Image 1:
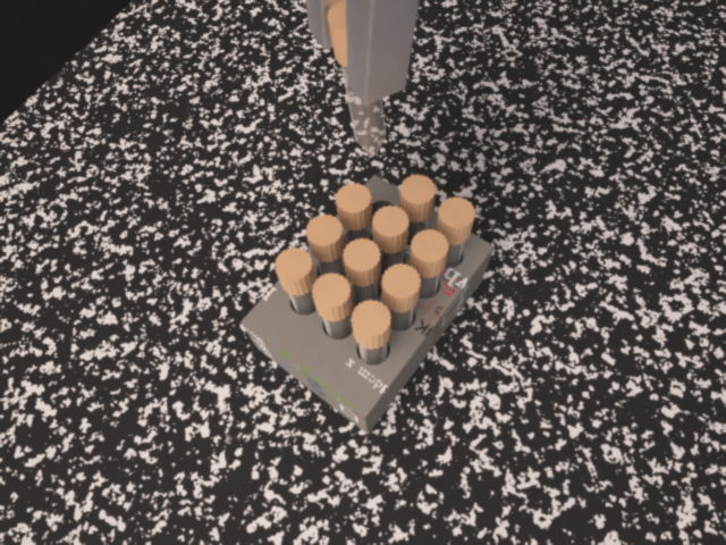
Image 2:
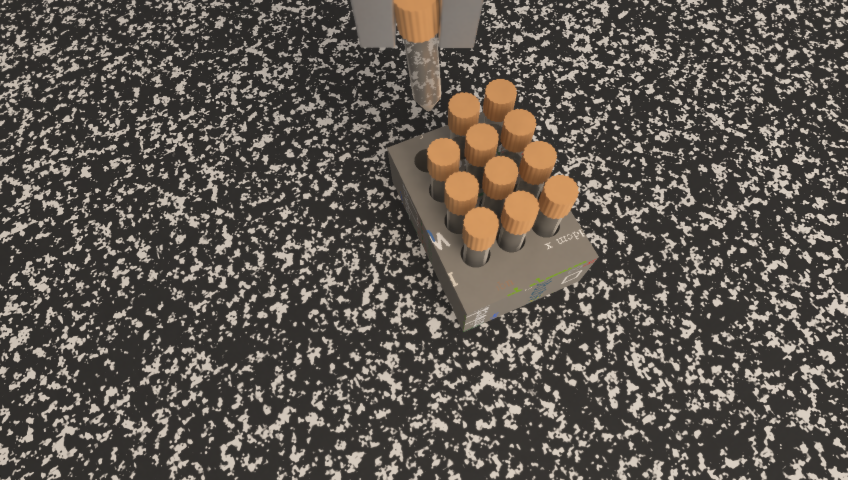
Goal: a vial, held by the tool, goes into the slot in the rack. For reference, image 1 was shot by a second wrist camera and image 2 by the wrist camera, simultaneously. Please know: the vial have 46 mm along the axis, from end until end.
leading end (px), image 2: x=428, y=108
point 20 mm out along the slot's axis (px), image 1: x=381, y=178
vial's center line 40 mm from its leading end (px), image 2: x=417, y=13
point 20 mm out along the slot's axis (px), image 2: x=426, y=129
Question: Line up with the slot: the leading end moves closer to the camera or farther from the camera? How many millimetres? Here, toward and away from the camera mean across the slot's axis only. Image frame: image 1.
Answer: farther, 2.1 mm
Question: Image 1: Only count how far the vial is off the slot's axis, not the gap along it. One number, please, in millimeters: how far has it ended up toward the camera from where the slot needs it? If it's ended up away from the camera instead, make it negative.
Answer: +2.1 mm
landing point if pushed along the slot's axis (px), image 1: x=375, y=218
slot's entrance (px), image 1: x=381, y=213
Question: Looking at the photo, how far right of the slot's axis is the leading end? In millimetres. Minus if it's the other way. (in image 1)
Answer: -2.2
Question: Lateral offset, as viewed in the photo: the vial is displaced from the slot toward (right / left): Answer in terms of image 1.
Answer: Left
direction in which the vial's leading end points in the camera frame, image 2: [0.08, 0.33, 0.94]
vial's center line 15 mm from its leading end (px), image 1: x=367, y=116
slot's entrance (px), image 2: x=427, y=160
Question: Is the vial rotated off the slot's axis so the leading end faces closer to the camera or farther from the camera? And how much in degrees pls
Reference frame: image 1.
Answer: closer, 1°
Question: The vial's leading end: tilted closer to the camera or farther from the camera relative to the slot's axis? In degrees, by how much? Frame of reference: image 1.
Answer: closer, 1°
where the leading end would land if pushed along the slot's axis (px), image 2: x=430, y=167
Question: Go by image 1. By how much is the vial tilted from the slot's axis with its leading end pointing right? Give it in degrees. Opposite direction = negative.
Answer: 4
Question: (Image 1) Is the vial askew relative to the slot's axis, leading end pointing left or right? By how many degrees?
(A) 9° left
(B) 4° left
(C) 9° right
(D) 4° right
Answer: D
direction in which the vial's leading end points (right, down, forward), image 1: [0.12, 0.45, 0.89]
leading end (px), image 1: x=373, y=152
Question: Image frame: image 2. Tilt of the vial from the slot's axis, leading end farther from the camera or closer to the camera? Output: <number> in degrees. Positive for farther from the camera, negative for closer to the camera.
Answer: 3
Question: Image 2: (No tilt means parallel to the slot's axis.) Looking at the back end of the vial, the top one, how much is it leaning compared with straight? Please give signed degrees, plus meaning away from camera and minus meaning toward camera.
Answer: -3°
